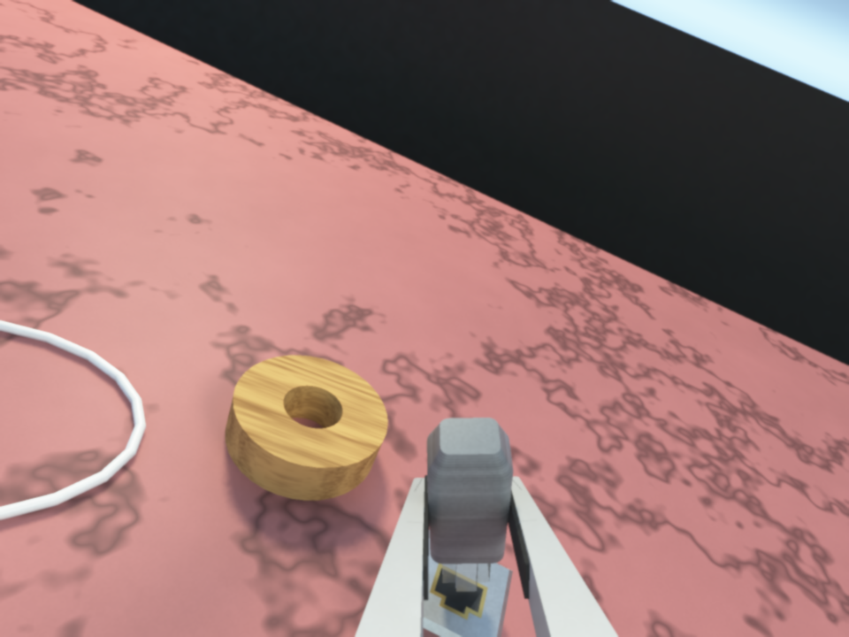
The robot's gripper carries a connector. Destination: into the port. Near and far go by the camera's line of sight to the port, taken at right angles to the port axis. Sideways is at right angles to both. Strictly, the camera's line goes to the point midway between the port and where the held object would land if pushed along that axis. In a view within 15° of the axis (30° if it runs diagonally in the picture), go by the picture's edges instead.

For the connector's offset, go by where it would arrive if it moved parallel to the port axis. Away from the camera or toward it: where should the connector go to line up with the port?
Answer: Toward it
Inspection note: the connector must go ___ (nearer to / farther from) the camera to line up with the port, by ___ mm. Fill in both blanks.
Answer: Nearer to, 0.9 mm
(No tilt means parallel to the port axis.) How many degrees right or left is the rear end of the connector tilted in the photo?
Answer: 14° left.
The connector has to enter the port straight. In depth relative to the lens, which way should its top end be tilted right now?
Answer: Away from the lens
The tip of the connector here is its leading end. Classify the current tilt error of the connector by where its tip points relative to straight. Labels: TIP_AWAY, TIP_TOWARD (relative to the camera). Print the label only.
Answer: TIP_AWAY
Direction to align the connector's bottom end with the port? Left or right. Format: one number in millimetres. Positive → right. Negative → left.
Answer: 1.4
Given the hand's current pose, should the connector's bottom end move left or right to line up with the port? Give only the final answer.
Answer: Right
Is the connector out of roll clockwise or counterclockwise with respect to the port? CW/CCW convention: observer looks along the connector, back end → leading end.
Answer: Counterclockwise
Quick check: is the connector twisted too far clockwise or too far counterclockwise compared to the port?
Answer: counterclockwise
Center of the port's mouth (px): (459, 589)
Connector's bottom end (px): (465, 570)
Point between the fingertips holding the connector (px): (466, 488)
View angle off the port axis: 39°
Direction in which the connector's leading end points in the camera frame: [0.03, 0.77, 0.63]
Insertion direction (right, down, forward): [-0.33, 0.79, 0.52]
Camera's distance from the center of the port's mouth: 17.0 cm
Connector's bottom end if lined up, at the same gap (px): (468, 576)
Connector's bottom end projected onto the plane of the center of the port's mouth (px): (456, 584)
